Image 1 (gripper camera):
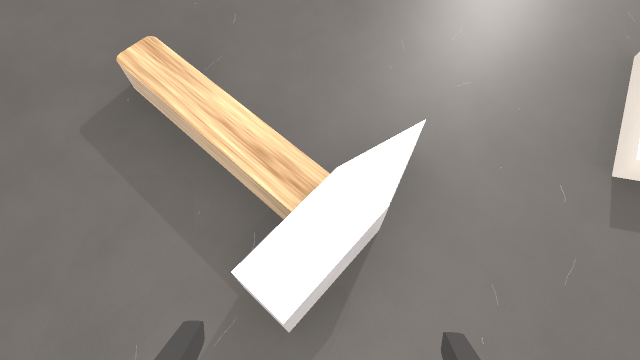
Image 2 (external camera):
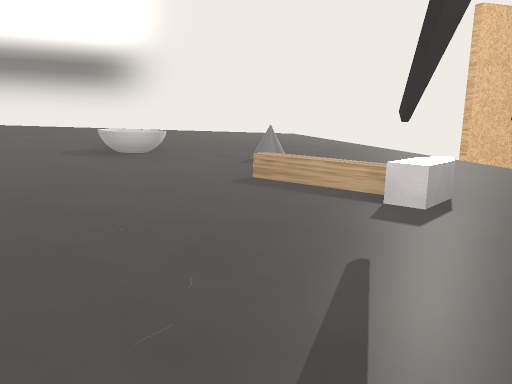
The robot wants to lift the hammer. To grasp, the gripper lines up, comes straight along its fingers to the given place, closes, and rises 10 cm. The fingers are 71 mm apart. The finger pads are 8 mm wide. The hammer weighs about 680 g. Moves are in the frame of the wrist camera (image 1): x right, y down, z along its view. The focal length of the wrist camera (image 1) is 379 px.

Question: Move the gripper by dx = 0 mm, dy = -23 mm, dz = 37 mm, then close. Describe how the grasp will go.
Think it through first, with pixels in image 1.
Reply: Open fingertips: (231, 236) and (411, 243)
Their height above the table: 39 mm
Way in: clear.
Between the pads: nothing. They close 9 mm short of it.
Answer: The fingers miss it, and close on air.

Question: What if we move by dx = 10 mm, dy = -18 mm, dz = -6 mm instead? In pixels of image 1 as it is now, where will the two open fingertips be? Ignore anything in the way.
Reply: (232, 274) and (483, 284)

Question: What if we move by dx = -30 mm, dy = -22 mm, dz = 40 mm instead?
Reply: (160, 235) and (335, 242)

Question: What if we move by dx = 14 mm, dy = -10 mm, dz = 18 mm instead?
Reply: (260, 279) and (465, 288)

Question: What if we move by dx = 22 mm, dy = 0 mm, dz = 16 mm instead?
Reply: (282, 311) and (492, 321)

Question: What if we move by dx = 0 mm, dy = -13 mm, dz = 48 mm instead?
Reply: (238, 256) and (405, 262)
